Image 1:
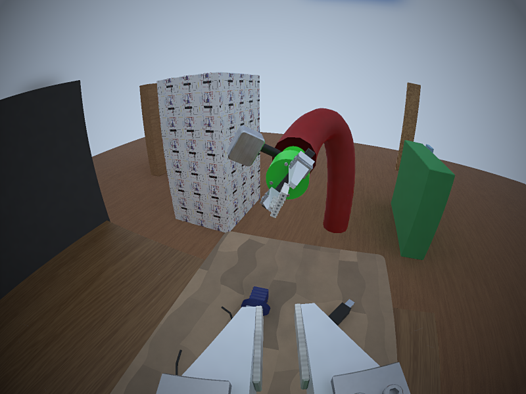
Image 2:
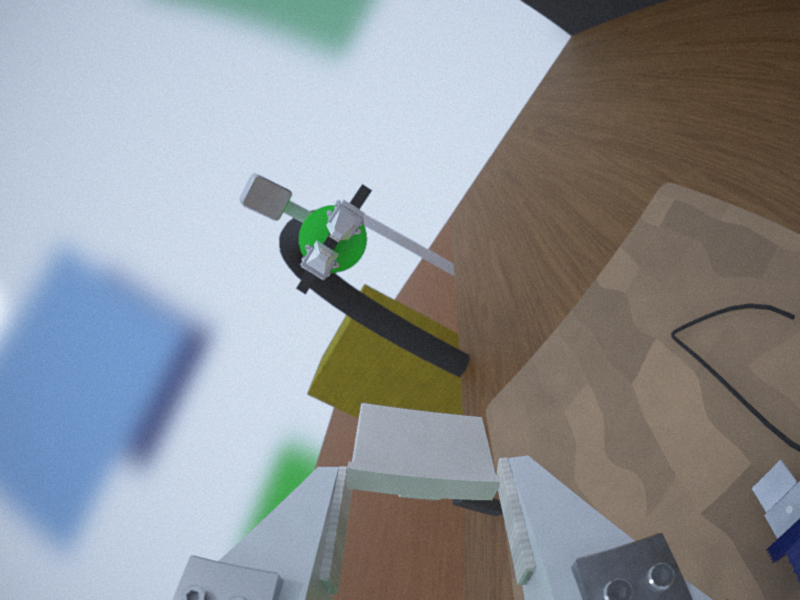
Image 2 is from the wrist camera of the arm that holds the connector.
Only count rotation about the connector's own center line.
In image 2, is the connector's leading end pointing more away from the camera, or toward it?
Away
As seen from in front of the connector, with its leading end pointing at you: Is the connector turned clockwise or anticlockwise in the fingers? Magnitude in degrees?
Anticlockwise, 13 deg
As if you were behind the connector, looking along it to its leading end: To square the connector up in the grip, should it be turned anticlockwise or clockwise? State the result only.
Anticlockwise
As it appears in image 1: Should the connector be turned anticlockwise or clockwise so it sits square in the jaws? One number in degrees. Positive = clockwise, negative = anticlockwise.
+13
